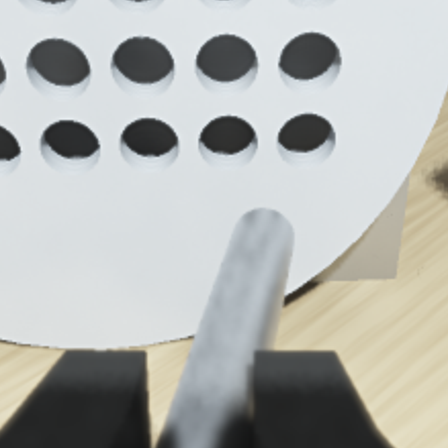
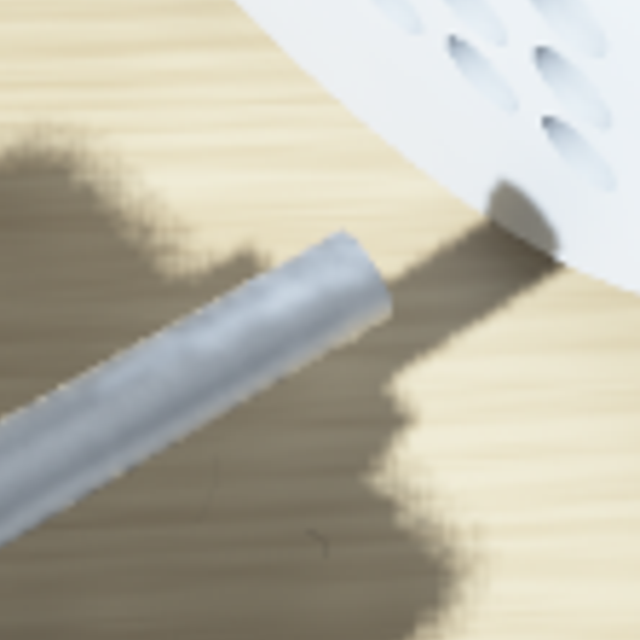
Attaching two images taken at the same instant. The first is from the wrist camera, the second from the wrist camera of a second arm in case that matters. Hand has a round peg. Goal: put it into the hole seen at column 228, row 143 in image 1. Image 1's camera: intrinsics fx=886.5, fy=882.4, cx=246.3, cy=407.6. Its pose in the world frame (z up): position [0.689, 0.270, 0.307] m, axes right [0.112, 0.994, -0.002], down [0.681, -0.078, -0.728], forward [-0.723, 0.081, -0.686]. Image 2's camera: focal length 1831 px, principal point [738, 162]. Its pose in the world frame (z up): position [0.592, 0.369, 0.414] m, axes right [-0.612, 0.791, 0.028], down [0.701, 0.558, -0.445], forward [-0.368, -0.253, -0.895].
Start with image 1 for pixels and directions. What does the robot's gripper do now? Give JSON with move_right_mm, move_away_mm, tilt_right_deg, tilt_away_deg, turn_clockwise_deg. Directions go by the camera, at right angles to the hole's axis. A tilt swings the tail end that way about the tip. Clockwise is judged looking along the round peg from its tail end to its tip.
{"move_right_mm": -4.7, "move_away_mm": -6.5, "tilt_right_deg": 9, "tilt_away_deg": 12, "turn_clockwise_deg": 0}
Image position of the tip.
[263, 238]
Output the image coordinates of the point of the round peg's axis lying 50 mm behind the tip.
[227, 371]
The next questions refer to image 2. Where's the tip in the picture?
[363, 274]
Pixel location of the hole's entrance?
[482, 74]
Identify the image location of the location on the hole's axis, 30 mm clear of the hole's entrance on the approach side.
[293, 250]
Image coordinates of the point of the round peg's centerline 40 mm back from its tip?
[38, 461]
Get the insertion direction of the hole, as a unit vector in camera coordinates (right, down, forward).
[0.65, -0.67, 0.35]
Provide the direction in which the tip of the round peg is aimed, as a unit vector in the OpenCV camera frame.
[0.76, -0.46, 0.47]
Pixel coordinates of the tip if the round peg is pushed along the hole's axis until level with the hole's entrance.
[518, 125]
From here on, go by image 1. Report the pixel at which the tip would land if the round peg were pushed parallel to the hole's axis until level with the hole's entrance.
[254, 170]
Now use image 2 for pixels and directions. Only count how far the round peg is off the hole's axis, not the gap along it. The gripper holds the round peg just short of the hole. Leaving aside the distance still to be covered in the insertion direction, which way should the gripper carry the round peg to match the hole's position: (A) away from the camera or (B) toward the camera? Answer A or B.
B
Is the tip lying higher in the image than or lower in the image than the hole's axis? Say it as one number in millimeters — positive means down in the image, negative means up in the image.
+7.3
